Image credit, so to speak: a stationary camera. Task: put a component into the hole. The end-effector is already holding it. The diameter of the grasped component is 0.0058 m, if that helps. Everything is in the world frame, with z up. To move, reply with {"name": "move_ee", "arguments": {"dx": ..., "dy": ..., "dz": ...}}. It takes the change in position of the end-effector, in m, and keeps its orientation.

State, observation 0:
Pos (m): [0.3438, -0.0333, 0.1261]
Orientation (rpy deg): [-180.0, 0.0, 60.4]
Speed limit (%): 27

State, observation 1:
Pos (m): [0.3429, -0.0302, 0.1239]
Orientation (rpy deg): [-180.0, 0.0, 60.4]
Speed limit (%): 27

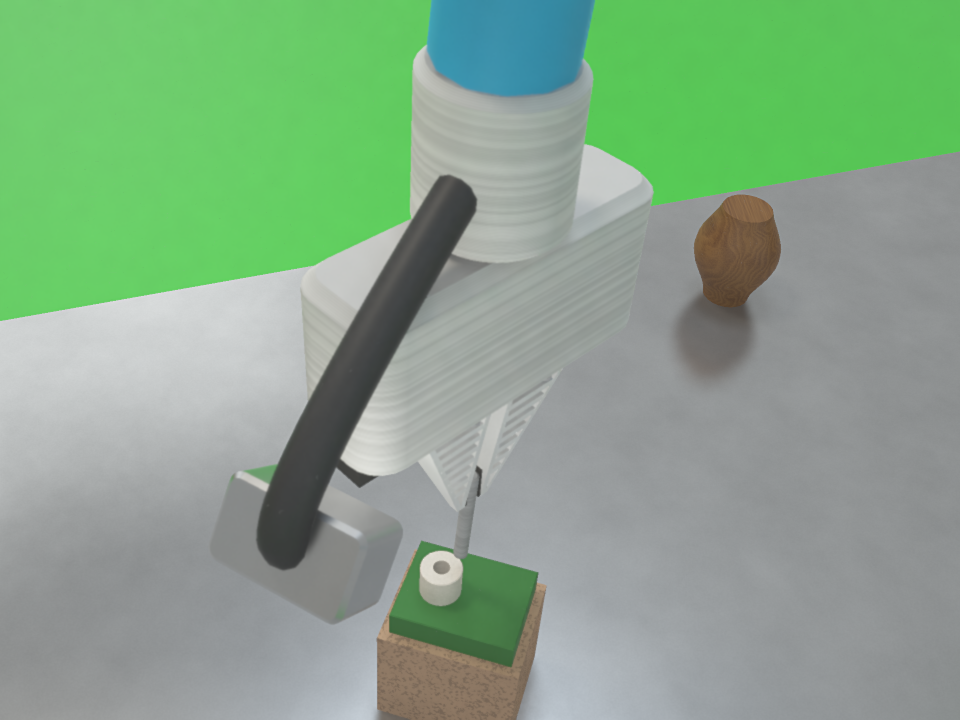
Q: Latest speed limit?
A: 27%

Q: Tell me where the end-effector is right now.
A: [0.3429, -0.0302, 0.1239]

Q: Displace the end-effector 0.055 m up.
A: {"name": "move_ee", "arguments": {"dx": 0.0000, "dy": 0.0000, "dz": 0.0550}}

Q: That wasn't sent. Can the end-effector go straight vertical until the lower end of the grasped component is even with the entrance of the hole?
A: {"name": "move_ee", "arguments": {"dx": 0.0000, "dy": 0.0000, "dz": -0.0065}}

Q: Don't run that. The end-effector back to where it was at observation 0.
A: {"name": "move_ee", "arguments": {"dx": 0.0009, "dy": -0.0031, "dz": 0.0022}}
